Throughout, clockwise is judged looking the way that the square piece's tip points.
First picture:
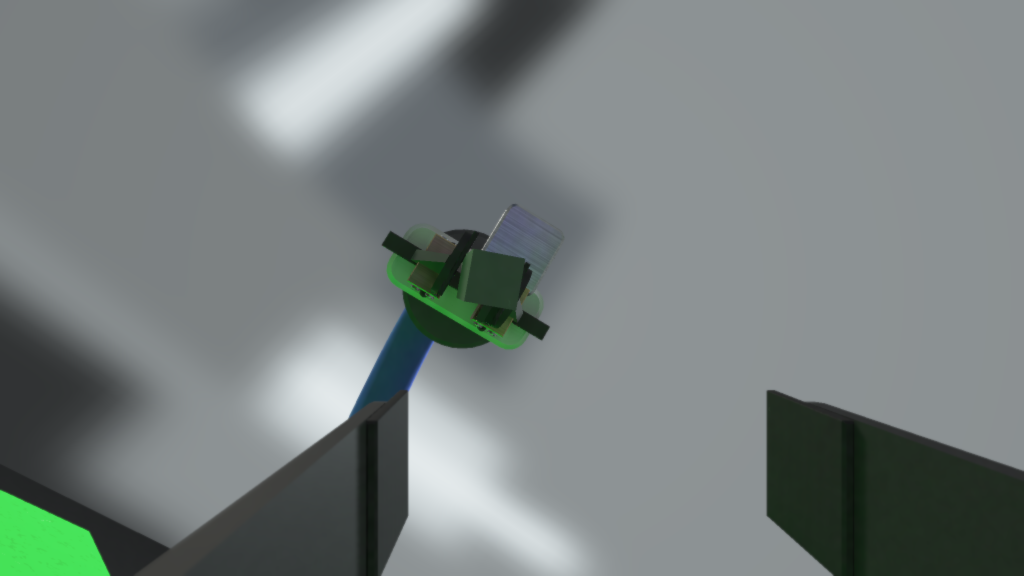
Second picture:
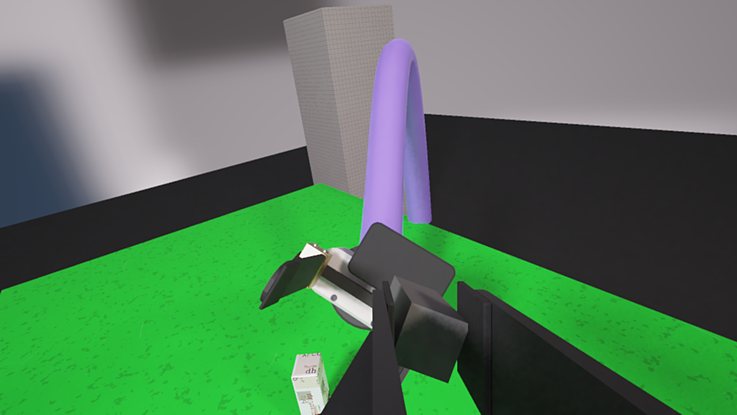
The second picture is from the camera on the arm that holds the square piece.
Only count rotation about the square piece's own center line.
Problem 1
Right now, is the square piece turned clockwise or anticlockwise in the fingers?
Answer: Clockwise
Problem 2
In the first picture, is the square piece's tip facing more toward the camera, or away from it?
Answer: Toward
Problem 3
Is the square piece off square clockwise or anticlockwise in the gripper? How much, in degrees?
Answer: 21 degrees clockwise
